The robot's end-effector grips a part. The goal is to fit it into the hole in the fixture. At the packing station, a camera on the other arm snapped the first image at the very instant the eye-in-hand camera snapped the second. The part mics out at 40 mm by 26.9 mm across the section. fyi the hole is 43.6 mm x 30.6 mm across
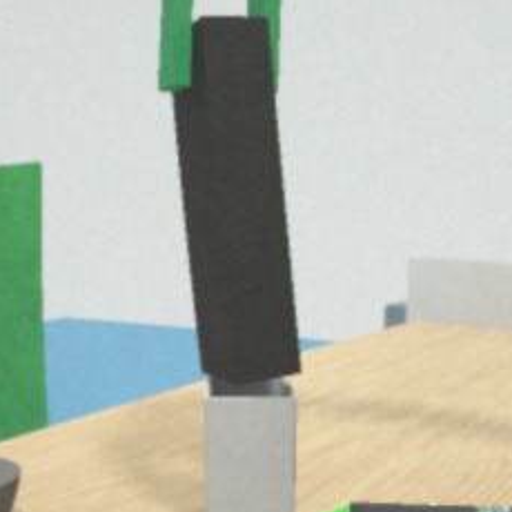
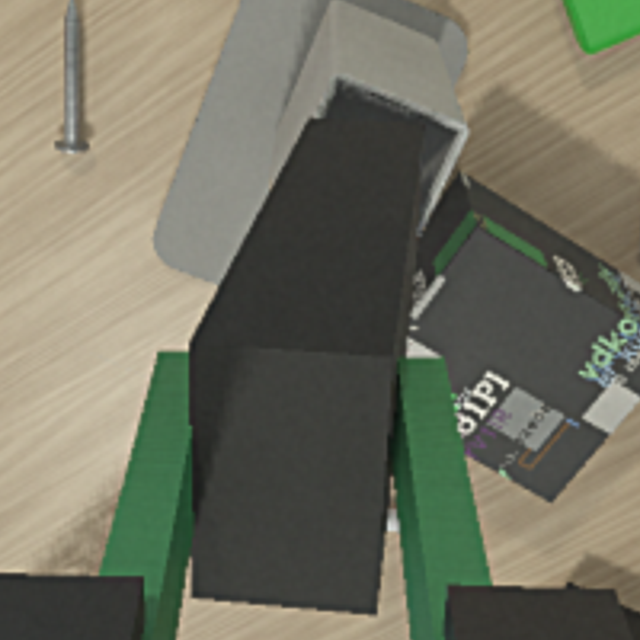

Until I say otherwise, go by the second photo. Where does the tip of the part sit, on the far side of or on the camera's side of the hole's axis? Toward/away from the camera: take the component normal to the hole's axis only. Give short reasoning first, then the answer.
The second photo: leading end at [362, 203], hole at [362, 190]
The first photo: leading end at [249, 373], hole at [248, 384]
Let g be the gap along the axis, d the offset away from the second photo's camera, and s the offset to the right in the second photo
s ≈ -0.2 mm
In the second photo it looks 3.2 mm out along the axis: 0.32 g + 0.95 d = 3.2
In the first photo it looks 4.7 mm out along the axis: 0.98 g - 0.17 d + 0.1 s = 4.7
Solving: g = 5.1 mm, d = 1.6 mm
So: Far side

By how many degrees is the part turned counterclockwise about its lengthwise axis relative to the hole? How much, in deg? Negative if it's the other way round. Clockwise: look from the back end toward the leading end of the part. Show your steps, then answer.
Across its leading end, its midline runs from [306, 200] to [419, 207]
Matched to the hole, that would run from [310, 181] to [414, 226]
So it's rolled about 21° counterclockwise
So: 21

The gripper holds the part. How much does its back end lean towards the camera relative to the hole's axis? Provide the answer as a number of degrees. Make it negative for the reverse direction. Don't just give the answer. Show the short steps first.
If it were straight, the part would be seen about 20° from end-on
It's seen about 17° from end-on
Its back end leans 20 - 17 = 3° towards the camera, so its leading end points away from the camera
So: 3

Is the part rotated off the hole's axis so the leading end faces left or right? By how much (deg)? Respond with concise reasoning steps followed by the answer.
Leading end at [362, 203]
50 mm back along its center line: [344, 273]
If it were straight, that would be at [369, 287]
The difference has a component of 24.3 px left
At about 4.97 px/mm, that's 24.3 / 4.97 = 4.9 mm
Its back end leans asin(4.9 / 50) = 6° that way, so its leading end points right
So: 6° right
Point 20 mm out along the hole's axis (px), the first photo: [248, 335]
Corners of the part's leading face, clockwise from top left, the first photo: [201, 372], [260, 362], [302, 373], [238, 385]
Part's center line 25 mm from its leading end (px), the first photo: [243, 311]
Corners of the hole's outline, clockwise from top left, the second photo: [339, 83], [459, 132], [384, 289], [270, 245]
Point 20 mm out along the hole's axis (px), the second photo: [365, 219]
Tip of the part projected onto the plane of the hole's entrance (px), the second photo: [362, 196]
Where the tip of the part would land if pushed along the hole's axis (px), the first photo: [249, 385]
